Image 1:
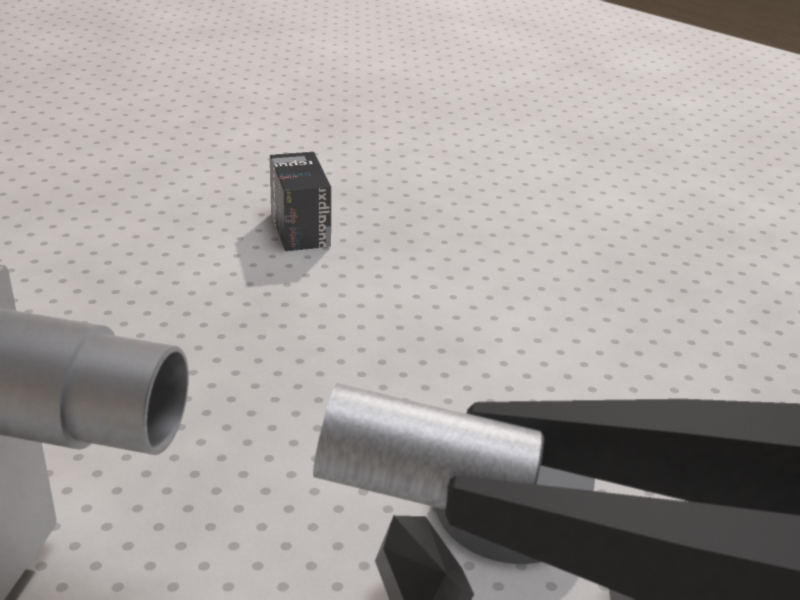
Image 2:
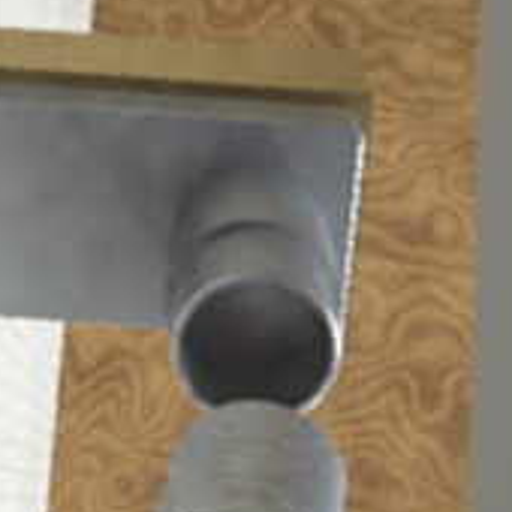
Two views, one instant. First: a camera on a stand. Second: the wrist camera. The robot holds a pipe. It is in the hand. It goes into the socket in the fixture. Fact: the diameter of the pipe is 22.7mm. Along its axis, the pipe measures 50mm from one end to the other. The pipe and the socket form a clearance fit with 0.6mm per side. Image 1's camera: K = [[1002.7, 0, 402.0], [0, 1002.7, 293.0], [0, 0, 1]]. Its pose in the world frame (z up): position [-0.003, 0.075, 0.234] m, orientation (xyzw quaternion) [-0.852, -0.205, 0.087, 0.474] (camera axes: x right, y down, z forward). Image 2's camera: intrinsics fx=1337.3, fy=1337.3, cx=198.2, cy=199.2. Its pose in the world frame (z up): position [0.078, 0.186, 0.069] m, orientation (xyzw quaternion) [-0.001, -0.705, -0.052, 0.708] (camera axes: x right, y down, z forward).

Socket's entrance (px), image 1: [168, 400]
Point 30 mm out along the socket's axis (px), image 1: [287, 421]
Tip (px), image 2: [256, 479]
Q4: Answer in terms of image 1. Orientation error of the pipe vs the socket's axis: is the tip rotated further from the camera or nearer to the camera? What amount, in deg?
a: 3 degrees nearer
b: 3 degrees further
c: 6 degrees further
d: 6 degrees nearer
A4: d
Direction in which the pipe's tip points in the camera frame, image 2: [0.14, -0.33, 0.93]
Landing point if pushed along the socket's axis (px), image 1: [168, 402]
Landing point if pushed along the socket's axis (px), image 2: [250, 353]
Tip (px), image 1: [325, 430]
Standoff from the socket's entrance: 39.3 mm
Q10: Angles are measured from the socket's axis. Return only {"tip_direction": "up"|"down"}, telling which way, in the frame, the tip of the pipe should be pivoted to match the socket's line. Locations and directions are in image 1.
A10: {"tip_direction": "down"}
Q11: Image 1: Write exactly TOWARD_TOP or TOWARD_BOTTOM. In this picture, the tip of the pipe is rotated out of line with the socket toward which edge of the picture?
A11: TOWARD_TOP
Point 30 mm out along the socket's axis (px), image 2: [261, 442]
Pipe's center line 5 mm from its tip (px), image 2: [253, 500]
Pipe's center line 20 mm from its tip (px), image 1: [408, 450]
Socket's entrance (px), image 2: [255, 351]
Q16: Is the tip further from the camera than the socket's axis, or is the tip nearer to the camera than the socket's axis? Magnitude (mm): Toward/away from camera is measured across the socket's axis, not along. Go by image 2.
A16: 0.3 mm further
